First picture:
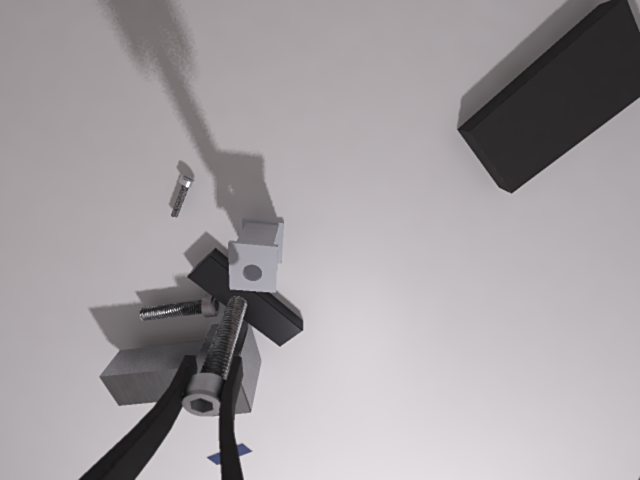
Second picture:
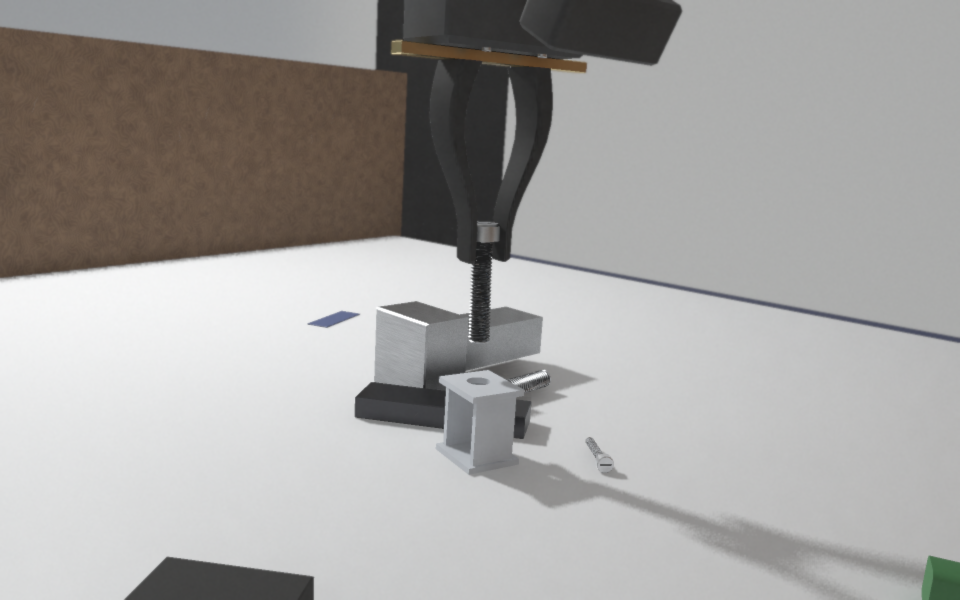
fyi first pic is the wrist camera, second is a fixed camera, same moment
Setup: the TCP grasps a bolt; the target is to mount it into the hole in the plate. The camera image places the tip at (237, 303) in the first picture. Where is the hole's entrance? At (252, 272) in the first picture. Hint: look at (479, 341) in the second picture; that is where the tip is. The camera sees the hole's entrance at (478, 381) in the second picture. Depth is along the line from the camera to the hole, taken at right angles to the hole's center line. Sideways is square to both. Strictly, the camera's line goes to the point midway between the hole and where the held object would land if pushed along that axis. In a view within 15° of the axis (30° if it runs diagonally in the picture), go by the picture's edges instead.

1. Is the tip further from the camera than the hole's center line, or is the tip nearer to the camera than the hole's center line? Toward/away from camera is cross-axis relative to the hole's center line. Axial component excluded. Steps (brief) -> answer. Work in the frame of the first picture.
The first picture: tip at (237, 303), hole at (252, 272)
The second picture: tip at (479, 341), hole at (478, 381)
Let g be the gap along the axis, d the offset away from the first picture's camera, and s the offset to the right in the first picture
s ≈ -2.1 mm
In the first picture it looks 20.3 mm out along the axis: 0.57 g + 0.82 d + 0.01 s = 20.3
In the second picture it looks 21.7 mm out along the axis: 0.95 g + 0.31 d - 0.09 s = 21.7
Solving: g = 18.8 mm, d = 11.7 mm
Final answer: further
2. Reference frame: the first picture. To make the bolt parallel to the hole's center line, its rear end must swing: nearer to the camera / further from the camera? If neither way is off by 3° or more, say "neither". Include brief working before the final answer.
If it were straight, the bolt would be seen about 41° from end-on
It's seen about 43° from end-on
Its rear end leans 43 - 41 = 2° further from the camera, so its tip points nearer to the camera
Final answer: neither
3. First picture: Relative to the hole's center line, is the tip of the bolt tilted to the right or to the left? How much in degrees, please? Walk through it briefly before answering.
Tip at (237, 303)
50 mm back along its center line: (212, 375)
If it were straight, that would be at (212, 371)
The difference has a component of 1.7 px to the right
At about 2.19 px/mm, that's 1.7 / 2.19 = 0.8 mm
Its rear end leans asin(0.8 / 50) = 1° that way, so its tip points to the left
Final answer: left, 1°
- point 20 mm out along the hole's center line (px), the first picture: (245, 290)
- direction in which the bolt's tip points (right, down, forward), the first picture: [-0.01, -0.48, 0.88]
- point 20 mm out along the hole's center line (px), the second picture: (480, 345)
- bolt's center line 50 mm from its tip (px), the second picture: (482, 250)
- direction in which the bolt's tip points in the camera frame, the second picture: [-0.03, 0.98, 0.18]
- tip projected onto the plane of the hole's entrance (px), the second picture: (476, 374)
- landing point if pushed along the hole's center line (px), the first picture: (244, 285)
